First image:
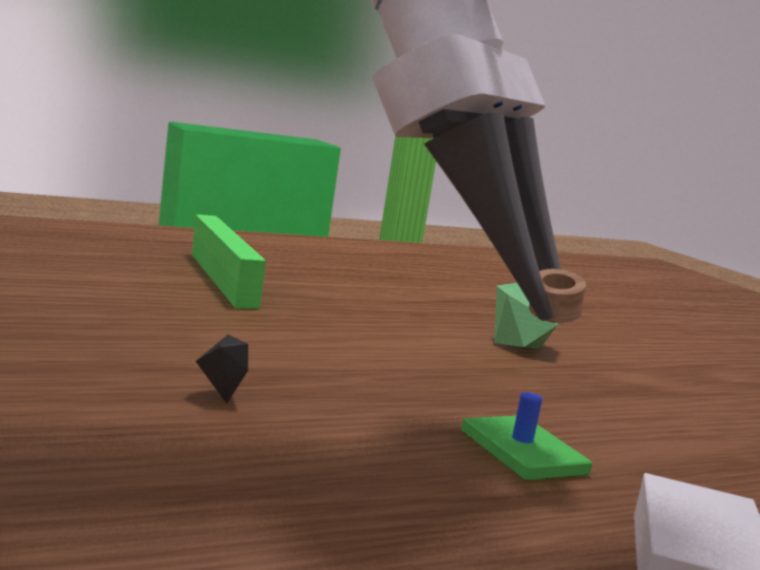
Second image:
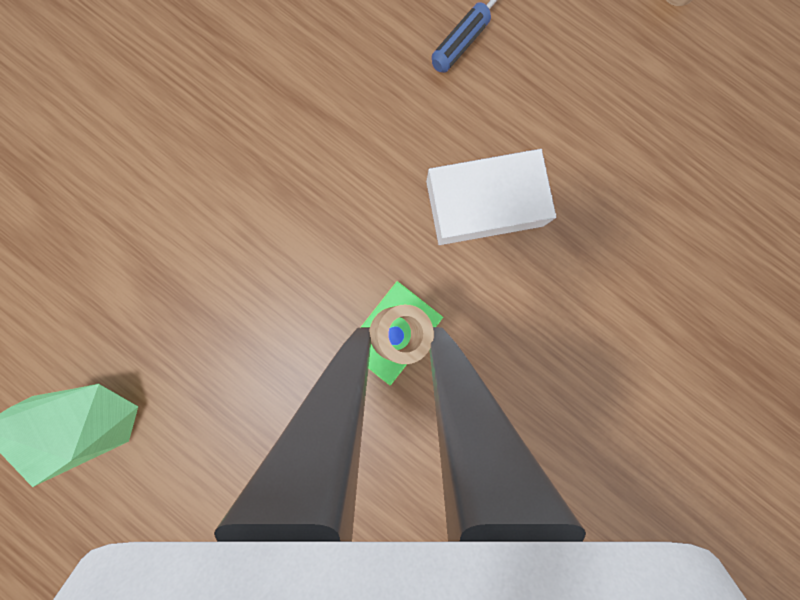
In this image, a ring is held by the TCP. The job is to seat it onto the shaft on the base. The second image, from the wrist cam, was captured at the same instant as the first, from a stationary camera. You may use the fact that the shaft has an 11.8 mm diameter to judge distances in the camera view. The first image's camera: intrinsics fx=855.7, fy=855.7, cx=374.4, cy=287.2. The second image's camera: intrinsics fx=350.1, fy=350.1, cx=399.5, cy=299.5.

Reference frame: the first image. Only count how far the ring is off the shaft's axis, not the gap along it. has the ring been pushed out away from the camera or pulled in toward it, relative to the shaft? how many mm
pulled in toward the camera, 2 mm
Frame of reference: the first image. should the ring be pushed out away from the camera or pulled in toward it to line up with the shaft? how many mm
pushed out away from the camera, 2 mm
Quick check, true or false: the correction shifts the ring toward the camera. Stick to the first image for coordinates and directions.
False
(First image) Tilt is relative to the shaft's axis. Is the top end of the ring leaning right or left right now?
Left
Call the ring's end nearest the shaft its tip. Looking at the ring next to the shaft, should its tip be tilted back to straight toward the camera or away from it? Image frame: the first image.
Its tip should be tilted back toward the camera.
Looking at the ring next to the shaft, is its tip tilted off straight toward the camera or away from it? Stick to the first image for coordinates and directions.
Its tip is tilted off away from the camera.
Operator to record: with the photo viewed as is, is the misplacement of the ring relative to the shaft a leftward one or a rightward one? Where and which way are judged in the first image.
Rightward
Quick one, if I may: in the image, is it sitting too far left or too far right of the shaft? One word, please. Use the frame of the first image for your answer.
right
